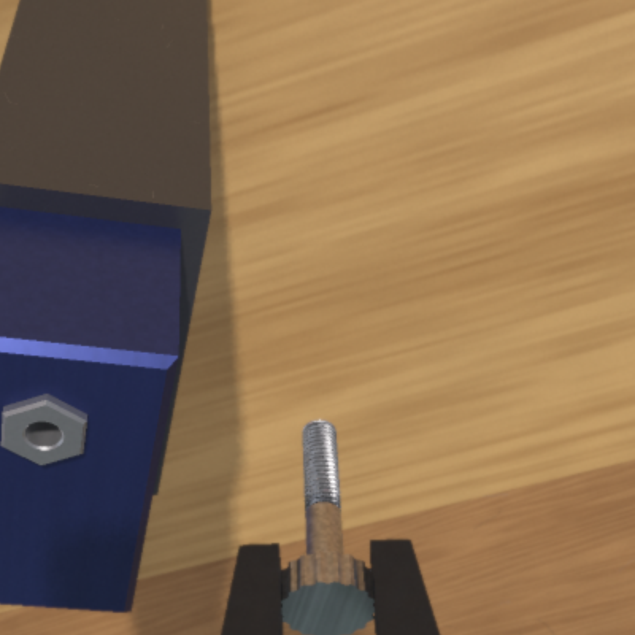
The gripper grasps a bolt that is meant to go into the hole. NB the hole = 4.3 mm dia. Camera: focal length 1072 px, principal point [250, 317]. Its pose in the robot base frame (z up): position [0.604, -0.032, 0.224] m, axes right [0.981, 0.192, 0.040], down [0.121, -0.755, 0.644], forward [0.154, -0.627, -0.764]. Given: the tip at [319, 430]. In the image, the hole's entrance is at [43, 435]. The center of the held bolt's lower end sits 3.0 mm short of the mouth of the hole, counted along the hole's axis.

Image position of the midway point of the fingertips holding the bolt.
[325, 556]
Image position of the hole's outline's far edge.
[44, 448]
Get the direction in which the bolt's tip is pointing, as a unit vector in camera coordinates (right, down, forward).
[0.01, -0.65, 0.76]
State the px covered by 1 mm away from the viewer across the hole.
5.9
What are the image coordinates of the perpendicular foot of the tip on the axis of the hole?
[40, 454]
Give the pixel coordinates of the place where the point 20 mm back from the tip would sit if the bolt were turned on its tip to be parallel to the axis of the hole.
[336, 572]
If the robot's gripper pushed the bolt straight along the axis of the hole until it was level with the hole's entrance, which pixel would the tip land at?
[317, 412]
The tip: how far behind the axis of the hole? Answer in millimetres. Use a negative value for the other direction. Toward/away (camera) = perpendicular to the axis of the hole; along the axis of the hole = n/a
-4
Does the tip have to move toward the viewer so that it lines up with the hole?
No
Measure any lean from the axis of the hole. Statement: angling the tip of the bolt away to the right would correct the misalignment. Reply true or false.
false
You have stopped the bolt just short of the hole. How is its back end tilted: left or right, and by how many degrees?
Left, 3°
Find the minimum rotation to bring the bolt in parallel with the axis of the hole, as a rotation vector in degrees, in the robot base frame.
[-1, 3, 0]
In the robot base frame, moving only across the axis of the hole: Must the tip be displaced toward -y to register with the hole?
Yes
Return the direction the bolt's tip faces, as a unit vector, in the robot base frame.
[0.05, 0.01, -1.00]
